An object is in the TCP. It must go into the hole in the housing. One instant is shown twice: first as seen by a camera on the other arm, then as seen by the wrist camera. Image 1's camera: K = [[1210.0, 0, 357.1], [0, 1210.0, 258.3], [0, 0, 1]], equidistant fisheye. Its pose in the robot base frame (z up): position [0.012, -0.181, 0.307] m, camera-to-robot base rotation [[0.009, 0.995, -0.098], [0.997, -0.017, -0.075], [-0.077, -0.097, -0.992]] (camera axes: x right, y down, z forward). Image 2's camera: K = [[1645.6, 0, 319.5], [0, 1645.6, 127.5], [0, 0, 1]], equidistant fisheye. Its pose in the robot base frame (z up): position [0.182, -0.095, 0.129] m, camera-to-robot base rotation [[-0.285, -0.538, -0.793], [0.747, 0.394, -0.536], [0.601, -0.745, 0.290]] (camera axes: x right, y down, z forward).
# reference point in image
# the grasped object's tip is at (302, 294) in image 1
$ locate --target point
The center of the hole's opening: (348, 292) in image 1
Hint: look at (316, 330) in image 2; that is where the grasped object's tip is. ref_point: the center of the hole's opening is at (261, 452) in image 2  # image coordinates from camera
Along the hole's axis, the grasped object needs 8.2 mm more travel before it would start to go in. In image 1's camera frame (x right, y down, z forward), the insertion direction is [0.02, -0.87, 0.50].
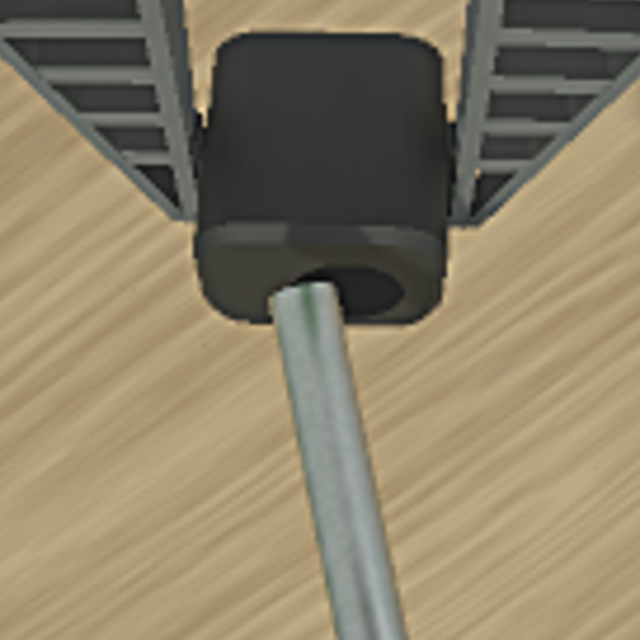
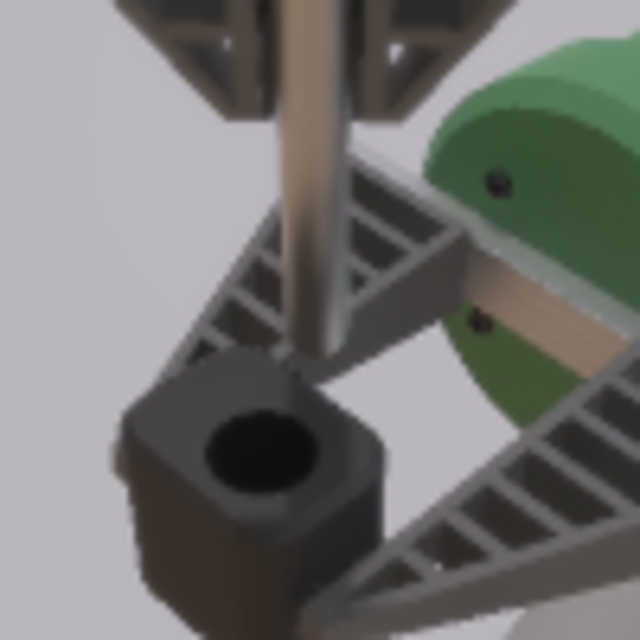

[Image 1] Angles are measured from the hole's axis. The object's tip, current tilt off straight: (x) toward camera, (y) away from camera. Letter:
x
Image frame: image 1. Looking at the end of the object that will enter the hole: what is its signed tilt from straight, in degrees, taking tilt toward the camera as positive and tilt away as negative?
12°
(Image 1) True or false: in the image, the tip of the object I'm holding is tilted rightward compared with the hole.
False
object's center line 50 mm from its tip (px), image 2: (313, 99)
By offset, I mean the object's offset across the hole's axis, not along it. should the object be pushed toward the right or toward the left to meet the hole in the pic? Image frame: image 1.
toward the right
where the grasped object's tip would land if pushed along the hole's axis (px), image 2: (317, 374)
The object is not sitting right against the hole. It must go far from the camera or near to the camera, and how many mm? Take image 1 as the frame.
Far from the camera, by 14.2 mm.
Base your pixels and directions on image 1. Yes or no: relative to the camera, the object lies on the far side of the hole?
No
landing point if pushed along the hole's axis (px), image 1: (305, 233)
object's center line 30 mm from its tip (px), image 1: (355, 553)
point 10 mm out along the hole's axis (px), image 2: (258, 397)
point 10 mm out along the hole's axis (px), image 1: (345, 363)
